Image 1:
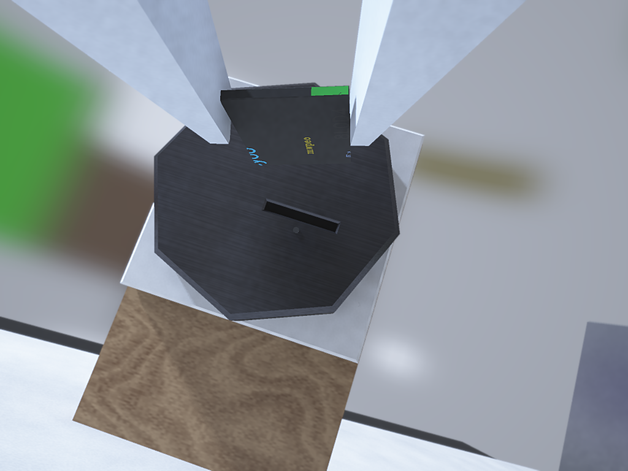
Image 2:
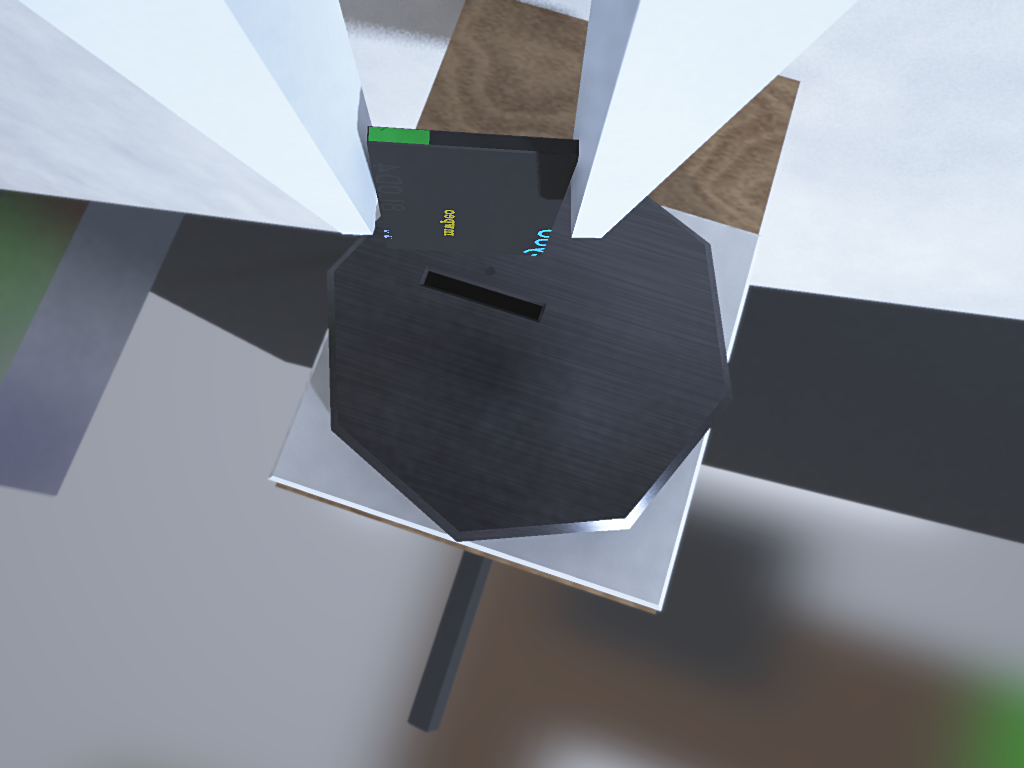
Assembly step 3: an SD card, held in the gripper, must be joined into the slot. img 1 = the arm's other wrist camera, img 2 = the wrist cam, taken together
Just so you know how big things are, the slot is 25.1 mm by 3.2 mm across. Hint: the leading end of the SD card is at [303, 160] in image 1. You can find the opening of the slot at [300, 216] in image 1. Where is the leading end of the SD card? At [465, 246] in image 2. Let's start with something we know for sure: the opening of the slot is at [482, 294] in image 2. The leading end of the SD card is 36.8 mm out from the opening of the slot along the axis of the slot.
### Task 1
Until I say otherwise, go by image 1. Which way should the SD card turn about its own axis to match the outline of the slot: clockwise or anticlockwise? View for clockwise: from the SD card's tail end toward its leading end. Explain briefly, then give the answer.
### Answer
Across its leading end, its midline runs from [256, 161] to [350, 159]
Matched to the slot, that would run from [259, 148] to [348, 173]
So it's rolled about 17° anticlockwise
=> clockwise
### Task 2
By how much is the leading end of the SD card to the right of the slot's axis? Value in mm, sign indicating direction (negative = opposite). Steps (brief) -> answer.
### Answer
Leading end at [303, 160], slot at [300, 216]
Gap along the axis ≈ 36.8 mm
Pushed straight in, it lands at [305, 201]
Its miss has a component of 5.4 px to the right
Scale that way ≈ 3.0 px/mm
Offset = 5.4 / 3.0 = 1.8 mm
=> 1.8
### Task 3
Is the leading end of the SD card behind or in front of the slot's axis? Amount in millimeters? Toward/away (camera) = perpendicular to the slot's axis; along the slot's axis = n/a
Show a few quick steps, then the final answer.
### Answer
Image 1: leading end at [303, 160], slot at [300, 216]
Image 2: leading end at [465, 246], slot at [482, 294]
Let g be the gap along the axis, d the offset away from image 1's camera, and s the offset to the right in image 1
s ≈ 1.8 mm
In image 1 it looks 13.9 mm out along the axis: 0.25 g + 0.97 d - 0.02 s = 13.9
In image 2 it looks 7.6 mm out along the axis: 0.33 g - 0.94 d + 0.03 s = 7.6
Solving: g = 36.8 mm, d = 4.9 mm
=> 4.9 mm behind
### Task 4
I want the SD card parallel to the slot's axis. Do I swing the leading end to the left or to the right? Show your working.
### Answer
Leading end at [303, 160]
30 mm back along its center line: [285, 98]
If it were straight, that would be at [300, 100]
The difference has a component of 14.7 px to the left
At about 5.35 px/mm, that's 14.7 / 5.35 = 2.7 mm
Its tail end leans asin(2.7 / 30) = 5° that way, so its leading end points to the right
=> left
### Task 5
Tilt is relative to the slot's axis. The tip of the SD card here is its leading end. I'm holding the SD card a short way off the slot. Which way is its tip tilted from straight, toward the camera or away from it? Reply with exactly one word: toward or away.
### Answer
toward
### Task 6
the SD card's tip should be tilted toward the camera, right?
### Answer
no
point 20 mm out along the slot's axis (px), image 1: [299, 198]
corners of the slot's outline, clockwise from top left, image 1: [266, 200], [338, 223], [335, 231], [263, 209]
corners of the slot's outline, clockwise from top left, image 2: [428, 269], [542, 305], [538, 319], [423, 283]
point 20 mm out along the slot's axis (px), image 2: [479, 257]
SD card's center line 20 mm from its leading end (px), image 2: [470, 188]
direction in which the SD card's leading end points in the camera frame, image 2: [-0.10, 0.19, 0.98]
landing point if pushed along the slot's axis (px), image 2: [475, 316]
